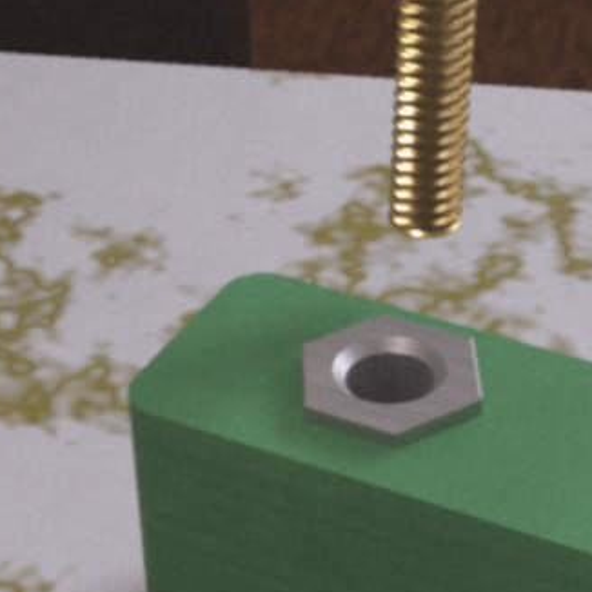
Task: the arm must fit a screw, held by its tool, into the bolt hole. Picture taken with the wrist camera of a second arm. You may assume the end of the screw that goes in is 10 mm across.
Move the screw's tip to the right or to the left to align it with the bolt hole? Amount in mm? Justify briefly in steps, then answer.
Lower end at (424, 222), bolt hole at (389, 369)
Gap along the axis ≈ 7.0 mm
Pushed straight in, it lands at (423, 267)
Its miss has a component of 32.9 px to the right
Scale that way ≈ 7.65 px/mm
Offset = 32.9 / 7.65 = 4.3 mm
Final answer: 4.3 mm left
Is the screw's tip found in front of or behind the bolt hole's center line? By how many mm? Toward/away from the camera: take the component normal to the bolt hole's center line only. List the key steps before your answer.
Lower end at (424, 222), bolt hole at (389, 369)
Gap along the axis ≈ 7.0 mm
Pushed straight in, it lands at (423, 267)
Its miss has a component of 102.5 px away from the viewer
Scale that way ≈ 4.36 px/mm
Offset = 102.5 / 4.36 = 23.5 mm
Final answer: 23.5 mm behind
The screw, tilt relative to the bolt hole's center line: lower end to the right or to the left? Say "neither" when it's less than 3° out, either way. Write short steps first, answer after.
Lower end at (424, 222)
30 mm back along its center line: (437, 9)
If it were straight, that would be at (427, 16)
The difference has a component of 10.1 px to the right
At about 8.05 px/mm, that's 10.1 / 8.05 = 1.3 mm
Its tail end leans asin(1.3 / 30) = 2° that way, so its lower end points to the left
Final answer: neither
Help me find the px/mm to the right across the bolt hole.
7.9
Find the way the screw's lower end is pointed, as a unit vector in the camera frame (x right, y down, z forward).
[-0.01, 0.81, 0.58]
